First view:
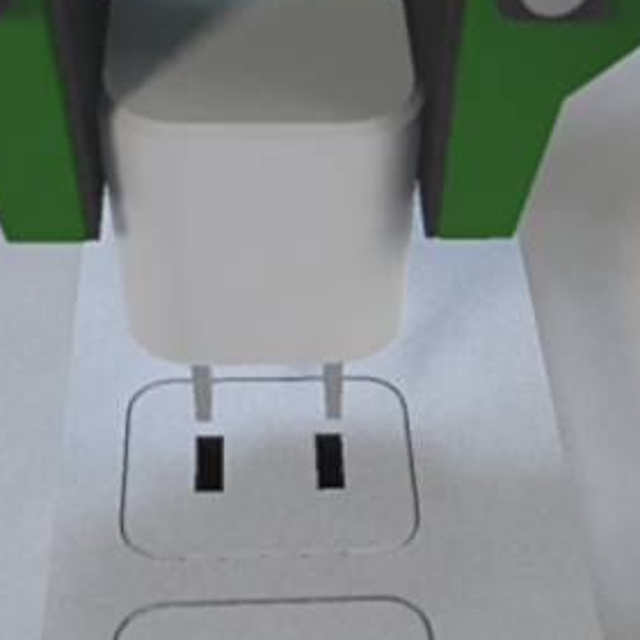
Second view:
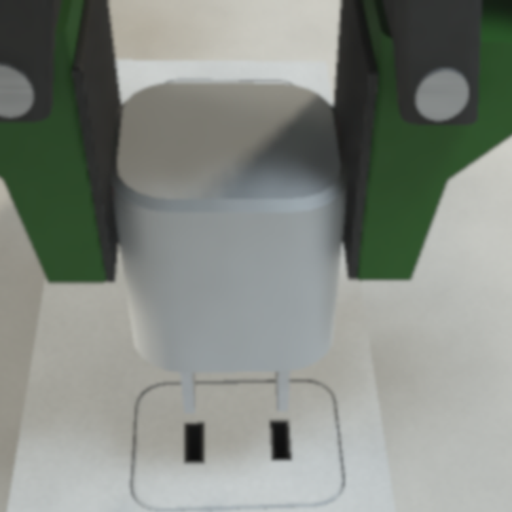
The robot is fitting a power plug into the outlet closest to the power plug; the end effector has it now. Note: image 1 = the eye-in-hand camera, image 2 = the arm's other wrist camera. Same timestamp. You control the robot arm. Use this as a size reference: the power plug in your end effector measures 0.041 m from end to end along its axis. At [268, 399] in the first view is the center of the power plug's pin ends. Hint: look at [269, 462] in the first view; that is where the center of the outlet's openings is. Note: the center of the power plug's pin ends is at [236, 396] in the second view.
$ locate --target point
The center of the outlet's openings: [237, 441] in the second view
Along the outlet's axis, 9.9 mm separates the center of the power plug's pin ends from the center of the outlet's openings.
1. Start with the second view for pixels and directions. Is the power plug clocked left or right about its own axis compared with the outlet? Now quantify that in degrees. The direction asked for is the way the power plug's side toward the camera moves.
0 degrees
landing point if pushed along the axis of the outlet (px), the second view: [237, 441]

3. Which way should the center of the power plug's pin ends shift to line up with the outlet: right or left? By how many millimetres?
0 mm
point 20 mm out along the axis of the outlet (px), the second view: [234, 344]
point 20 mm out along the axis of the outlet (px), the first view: [267, 327]
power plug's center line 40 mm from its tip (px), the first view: [259, 44]
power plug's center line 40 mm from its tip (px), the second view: [229, 142]
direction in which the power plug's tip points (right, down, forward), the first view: [-0.06, 0.62, 0.78]
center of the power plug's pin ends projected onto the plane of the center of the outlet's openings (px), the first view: [269, 461]

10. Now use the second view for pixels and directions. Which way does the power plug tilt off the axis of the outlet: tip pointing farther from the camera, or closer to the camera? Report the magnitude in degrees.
0 degrees
